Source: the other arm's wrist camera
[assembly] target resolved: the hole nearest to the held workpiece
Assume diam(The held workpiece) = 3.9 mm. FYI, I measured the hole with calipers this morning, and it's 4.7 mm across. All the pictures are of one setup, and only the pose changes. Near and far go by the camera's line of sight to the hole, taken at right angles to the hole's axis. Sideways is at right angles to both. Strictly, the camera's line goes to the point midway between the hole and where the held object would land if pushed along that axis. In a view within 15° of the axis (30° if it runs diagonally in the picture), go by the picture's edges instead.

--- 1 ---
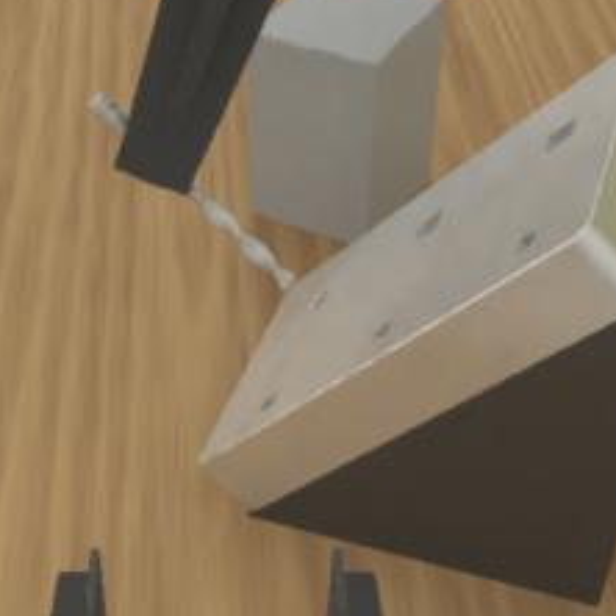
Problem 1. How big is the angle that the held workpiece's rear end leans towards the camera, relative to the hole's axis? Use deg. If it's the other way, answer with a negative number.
+1

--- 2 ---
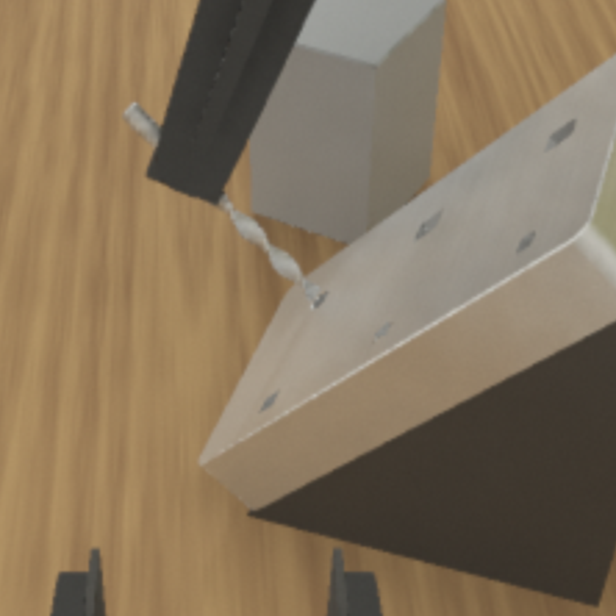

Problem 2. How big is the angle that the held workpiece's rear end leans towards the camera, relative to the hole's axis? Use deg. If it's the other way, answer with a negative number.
-2

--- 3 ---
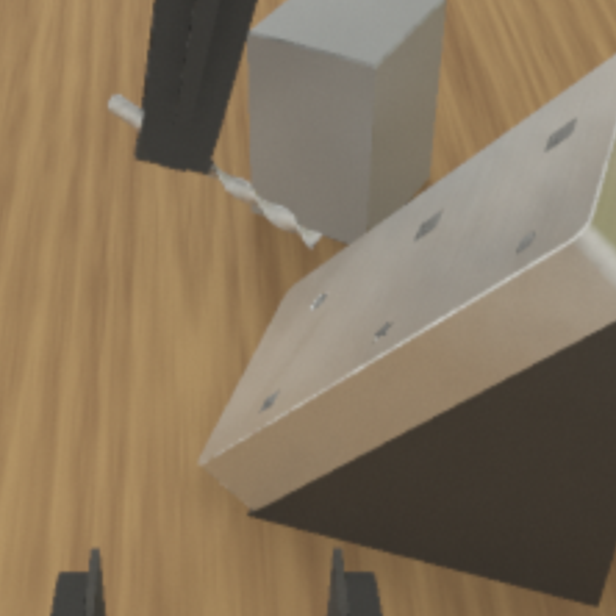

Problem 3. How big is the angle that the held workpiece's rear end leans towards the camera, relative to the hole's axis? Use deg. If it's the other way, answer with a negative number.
-25
